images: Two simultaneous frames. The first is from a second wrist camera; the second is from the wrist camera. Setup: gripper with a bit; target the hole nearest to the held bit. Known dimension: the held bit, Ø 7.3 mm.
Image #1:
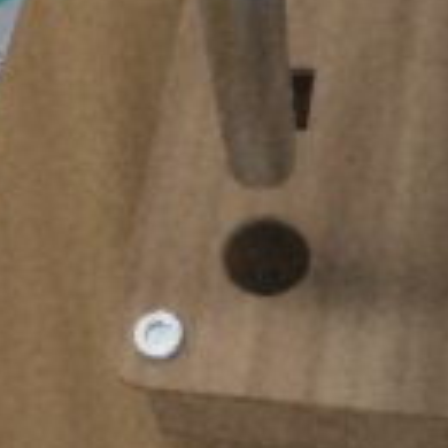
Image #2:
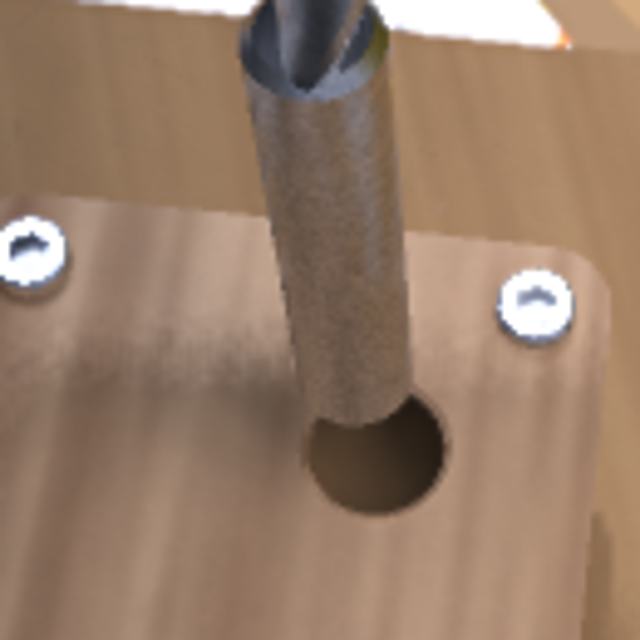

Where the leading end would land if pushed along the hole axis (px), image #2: [367, 469]
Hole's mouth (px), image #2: [375, 446]
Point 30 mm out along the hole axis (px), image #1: [247, 107]
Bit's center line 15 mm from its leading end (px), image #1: [252, 89]

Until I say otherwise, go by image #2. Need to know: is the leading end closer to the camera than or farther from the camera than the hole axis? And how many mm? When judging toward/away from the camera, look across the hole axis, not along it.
1.7 mm closer

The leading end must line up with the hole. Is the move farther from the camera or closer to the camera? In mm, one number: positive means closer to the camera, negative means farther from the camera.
-1.7
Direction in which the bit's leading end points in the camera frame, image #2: [0.00, 0.46, 0.89]
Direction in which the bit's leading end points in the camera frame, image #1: [0.00, 0.46, 0.89]
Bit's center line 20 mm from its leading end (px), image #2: [335, 214]
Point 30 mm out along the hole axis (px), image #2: [356, 268]
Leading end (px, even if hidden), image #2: [356, 378]
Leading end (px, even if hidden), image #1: [262, 161]
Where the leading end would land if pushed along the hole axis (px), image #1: [272, 240]

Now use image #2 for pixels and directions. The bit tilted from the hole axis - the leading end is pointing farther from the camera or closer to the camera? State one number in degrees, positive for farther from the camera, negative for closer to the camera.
-5
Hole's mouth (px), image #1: [267, 254]
